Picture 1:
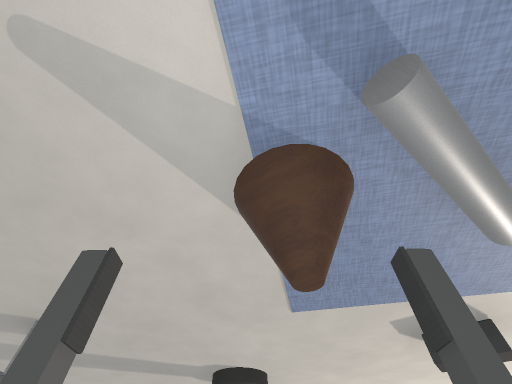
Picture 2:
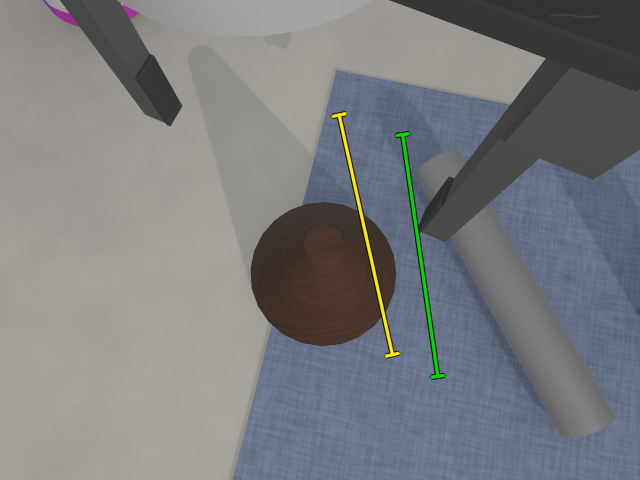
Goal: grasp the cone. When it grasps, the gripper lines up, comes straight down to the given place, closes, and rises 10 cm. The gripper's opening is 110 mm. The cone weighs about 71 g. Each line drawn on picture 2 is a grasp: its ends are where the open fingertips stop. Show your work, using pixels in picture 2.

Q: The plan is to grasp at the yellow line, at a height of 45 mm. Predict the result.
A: Open fingertips: (339, 115) and (392, 354)
Way in: clear.
The fingers overlap it by 4 mm from their tips.
They only catch its edge, so the first finger pushes it aside.
Answer: A finger catches its edge, and pushes it aside.
